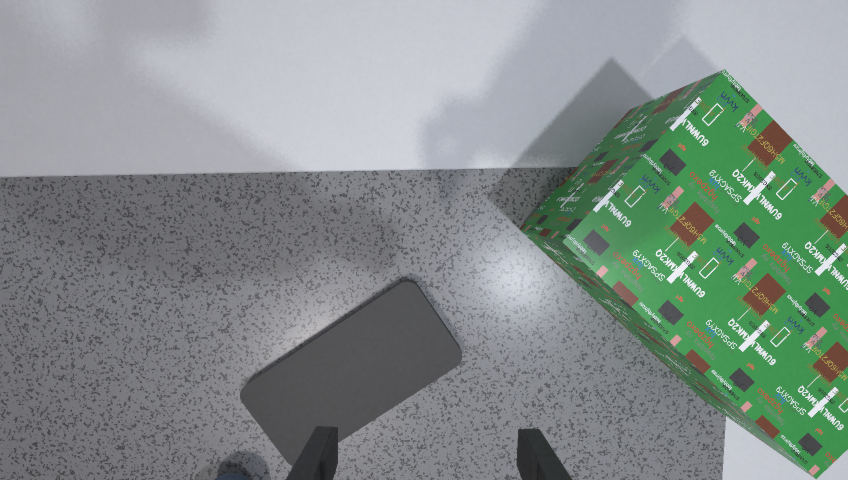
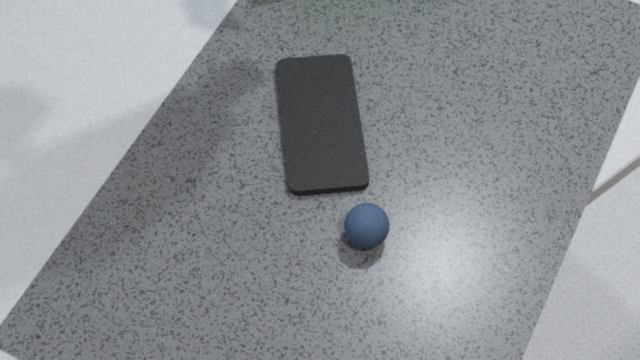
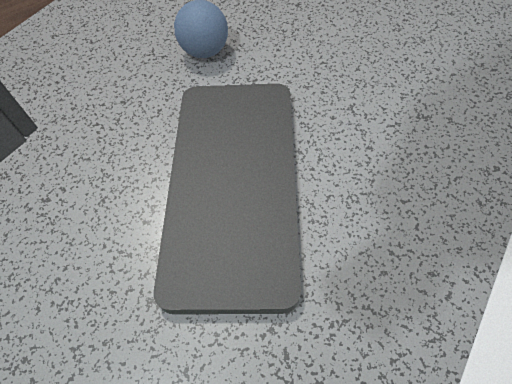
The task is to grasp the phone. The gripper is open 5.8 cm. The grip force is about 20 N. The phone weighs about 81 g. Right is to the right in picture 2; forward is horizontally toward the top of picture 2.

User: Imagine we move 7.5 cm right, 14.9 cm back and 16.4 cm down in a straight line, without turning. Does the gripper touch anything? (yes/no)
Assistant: yes
